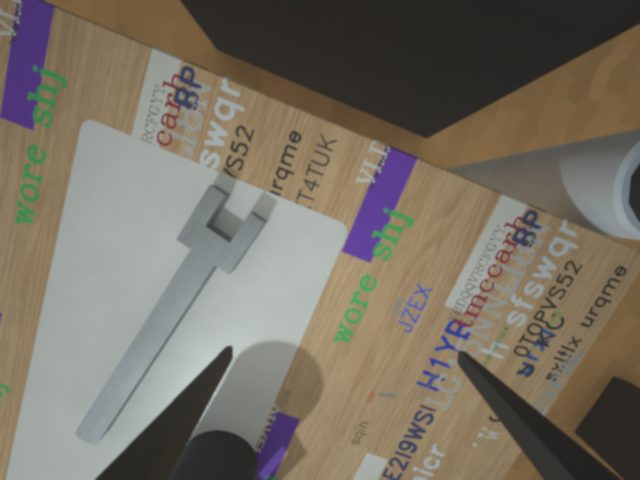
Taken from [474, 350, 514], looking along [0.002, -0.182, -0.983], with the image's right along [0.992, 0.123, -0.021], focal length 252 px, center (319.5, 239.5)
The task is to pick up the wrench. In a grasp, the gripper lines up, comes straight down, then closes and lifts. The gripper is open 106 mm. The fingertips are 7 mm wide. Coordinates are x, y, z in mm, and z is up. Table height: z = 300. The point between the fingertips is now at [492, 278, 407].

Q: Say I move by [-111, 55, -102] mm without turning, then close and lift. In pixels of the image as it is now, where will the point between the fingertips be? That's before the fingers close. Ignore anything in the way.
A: [211, 201]

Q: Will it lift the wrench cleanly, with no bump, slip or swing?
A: No

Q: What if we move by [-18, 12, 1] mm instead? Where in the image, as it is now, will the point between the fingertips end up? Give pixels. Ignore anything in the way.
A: [310, 326]

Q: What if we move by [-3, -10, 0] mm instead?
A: [335, 371]
